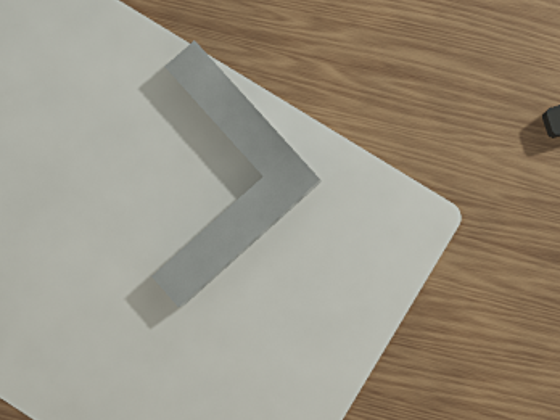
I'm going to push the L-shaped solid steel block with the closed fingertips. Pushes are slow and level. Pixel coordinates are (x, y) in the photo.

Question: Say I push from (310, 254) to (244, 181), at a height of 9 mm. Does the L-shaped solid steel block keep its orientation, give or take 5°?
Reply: Yes
